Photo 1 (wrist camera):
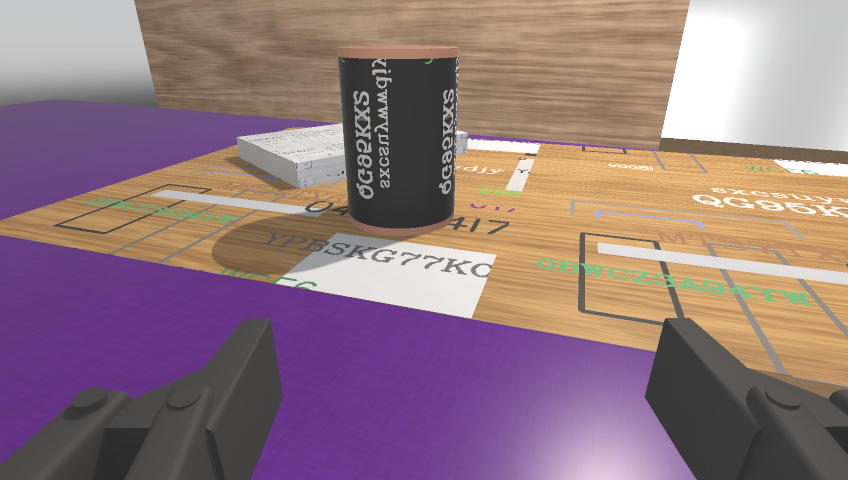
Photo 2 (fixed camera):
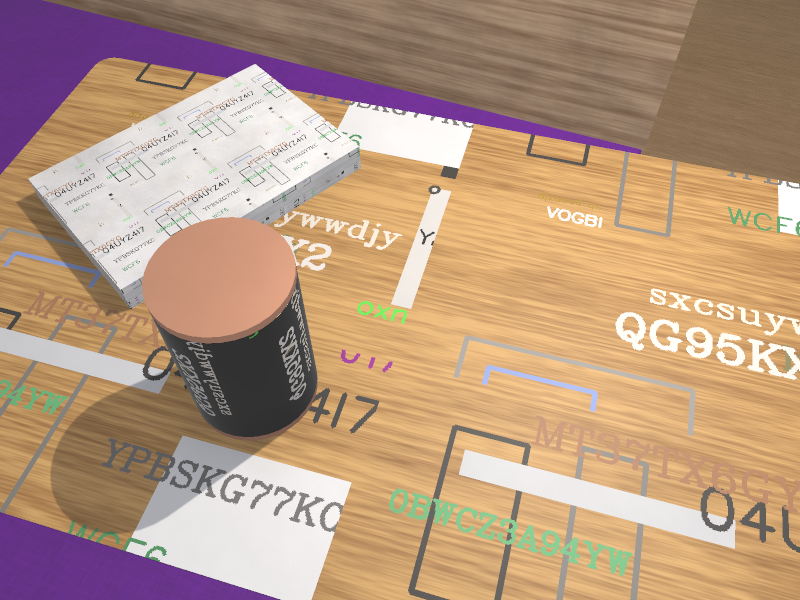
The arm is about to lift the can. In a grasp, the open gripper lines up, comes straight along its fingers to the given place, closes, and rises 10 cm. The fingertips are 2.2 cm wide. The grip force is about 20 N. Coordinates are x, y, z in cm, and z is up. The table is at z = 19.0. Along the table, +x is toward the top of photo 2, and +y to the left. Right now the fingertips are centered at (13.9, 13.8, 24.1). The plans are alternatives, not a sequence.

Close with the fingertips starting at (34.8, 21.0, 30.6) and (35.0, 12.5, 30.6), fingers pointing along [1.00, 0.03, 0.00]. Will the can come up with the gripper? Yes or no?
Yes

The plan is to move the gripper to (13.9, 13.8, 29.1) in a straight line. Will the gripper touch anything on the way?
No

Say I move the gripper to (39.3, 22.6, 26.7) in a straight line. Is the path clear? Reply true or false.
false
